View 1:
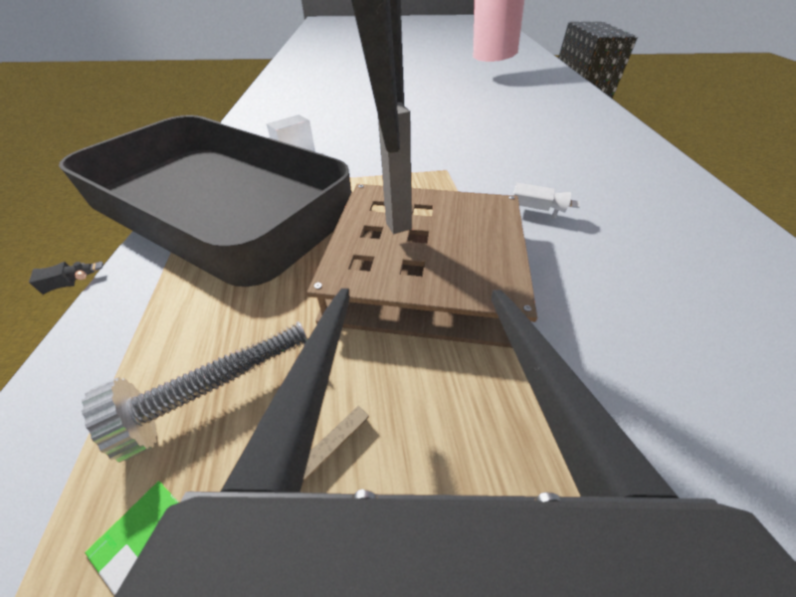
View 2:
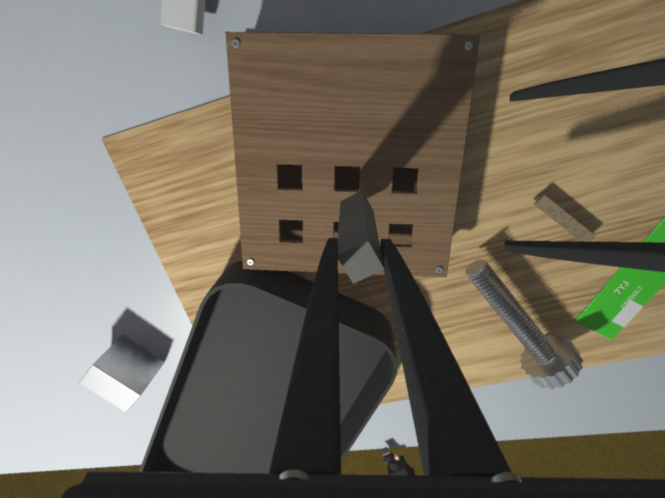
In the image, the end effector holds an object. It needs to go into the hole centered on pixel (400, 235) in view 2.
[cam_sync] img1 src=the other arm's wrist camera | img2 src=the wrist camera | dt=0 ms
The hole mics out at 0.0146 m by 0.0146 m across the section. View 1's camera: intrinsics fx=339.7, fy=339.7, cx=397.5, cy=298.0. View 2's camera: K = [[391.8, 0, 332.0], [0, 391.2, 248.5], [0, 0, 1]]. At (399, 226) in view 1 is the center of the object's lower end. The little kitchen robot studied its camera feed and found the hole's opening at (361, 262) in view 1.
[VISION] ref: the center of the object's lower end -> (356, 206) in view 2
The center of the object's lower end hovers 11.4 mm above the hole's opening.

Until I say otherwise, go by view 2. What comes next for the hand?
Swing the object's back end 2° closer to the camera, pivoting on its tip. Twist it 31° clockwise, as seen from its back end. Shift the object 22 mm right and 26 mm farther from the camera. Then push it straight in.

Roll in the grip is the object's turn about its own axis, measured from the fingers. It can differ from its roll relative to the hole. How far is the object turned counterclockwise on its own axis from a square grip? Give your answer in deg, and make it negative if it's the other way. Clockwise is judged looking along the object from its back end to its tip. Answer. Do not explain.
31

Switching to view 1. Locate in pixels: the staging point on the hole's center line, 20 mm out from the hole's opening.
(359, 238)

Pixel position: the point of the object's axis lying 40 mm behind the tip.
(396, 170)

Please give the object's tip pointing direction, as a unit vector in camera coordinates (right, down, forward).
[0.04, 0.66, 0.75]

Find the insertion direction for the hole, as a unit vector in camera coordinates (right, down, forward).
[0.00, 0.67, 0.74]

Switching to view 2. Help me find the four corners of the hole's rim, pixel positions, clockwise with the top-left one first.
(389, 223), (414, 224), (411, 247), (387, 246)

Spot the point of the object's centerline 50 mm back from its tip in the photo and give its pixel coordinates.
(359, 239)

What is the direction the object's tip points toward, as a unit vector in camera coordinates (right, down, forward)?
[0.04, -0.40, 0.91]

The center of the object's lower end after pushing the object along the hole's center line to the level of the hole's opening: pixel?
(357, 200)

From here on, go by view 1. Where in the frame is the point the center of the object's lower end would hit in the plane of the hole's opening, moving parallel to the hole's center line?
(399, 239)
